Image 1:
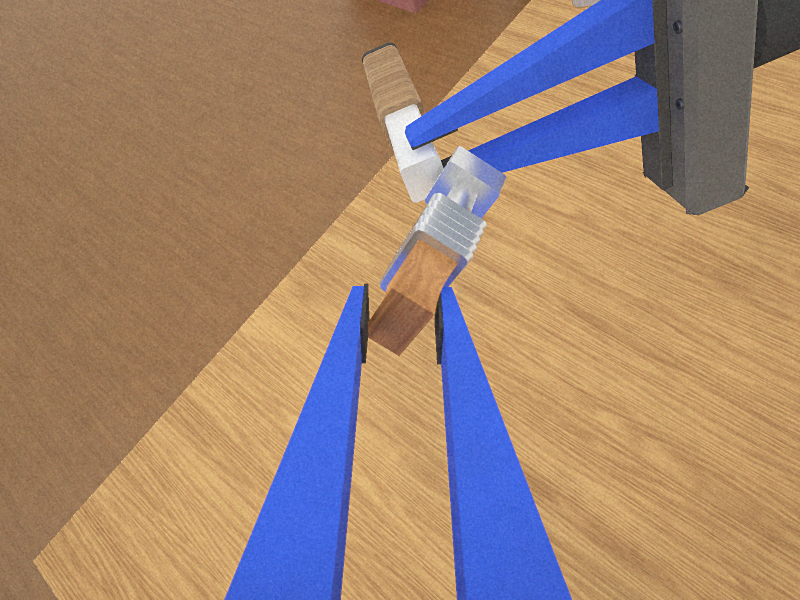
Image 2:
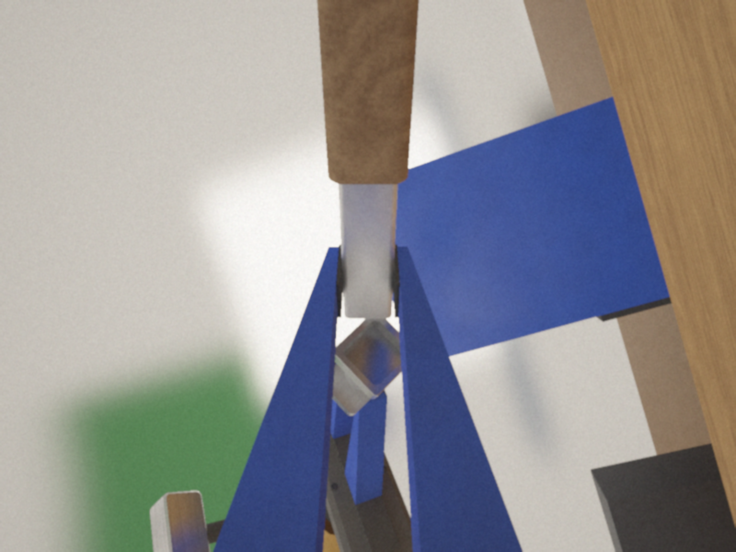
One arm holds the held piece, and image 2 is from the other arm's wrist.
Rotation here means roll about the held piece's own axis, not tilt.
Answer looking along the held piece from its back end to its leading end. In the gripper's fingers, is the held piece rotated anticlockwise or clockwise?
clockwise
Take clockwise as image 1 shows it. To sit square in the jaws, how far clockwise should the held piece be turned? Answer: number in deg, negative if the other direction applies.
-25
